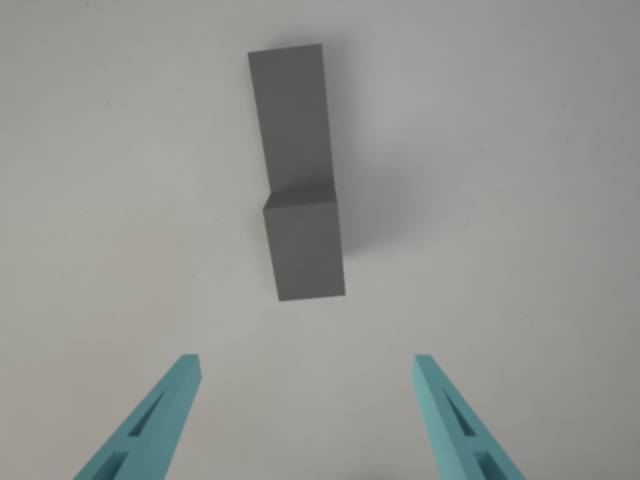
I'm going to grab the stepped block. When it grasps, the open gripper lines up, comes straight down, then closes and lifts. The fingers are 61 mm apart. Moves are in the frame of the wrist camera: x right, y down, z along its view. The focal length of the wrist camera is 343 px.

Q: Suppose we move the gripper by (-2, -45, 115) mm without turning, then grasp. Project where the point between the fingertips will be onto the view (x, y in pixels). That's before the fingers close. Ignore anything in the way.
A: (310, 225)

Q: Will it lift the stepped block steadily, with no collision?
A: Yes

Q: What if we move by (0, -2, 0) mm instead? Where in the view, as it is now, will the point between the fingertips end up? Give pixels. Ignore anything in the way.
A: (307, 359)

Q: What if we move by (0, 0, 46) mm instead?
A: (310, 326)

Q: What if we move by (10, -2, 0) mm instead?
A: (342, 358)

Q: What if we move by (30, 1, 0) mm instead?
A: (412, 369)
